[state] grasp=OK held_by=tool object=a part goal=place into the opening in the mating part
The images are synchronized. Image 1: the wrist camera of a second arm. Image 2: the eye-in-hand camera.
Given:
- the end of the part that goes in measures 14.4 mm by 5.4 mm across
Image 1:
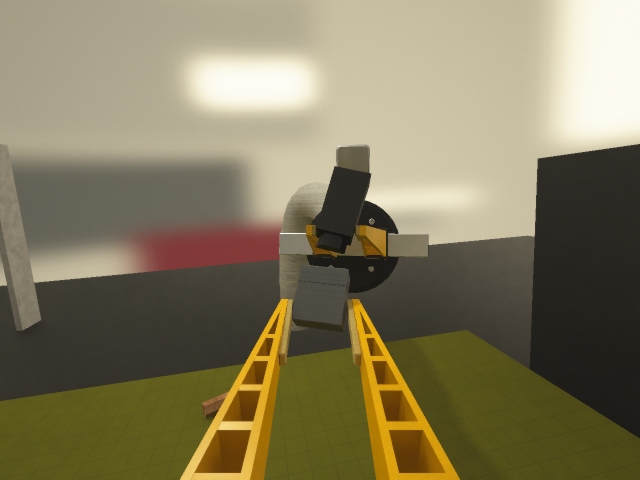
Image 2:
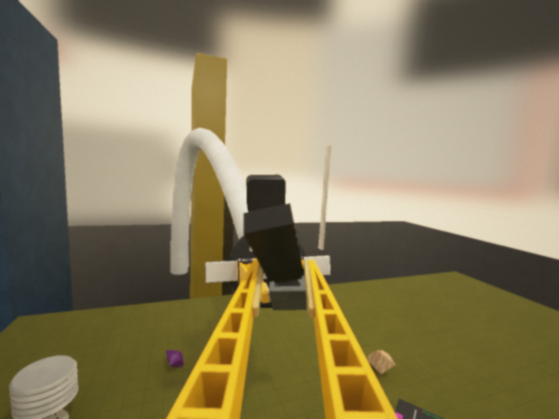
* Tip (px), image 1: (330, 248)
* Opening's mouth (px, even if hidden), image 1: (326, 271)
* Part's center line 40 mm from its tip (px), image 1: (350, 183)
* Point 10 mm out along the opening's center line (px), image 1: (329, 251)
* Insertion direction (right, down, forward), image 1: [-0.16, 0.87, -0.46]
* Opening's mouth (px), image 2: (287, 281)
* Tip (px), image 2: (288, 277)
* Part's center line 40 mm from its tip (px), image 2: (270, 225)
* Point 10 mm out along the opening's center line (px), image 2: (286, 271)
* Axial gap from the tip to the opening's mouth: 14.3 mm
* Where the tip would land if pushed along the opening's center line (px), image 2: (289, 290)
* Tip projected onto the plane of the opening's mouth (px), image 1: (325, 276)
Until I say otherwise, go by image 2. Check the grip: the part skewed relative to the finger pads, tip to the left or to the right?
Right
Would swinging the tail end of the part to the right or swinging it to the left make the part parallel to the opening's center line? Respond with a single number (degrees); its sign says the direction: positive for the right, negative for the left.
7
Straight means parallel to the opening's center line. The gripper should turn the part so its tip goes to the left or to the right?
So the tip goes to the left.
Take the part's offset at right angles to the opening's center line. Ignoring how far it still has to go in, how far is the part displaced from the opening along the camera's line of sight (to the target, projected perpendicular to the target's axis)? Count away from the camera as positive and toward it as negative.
-5.7 mm
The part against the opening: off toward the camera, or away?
toward the camera
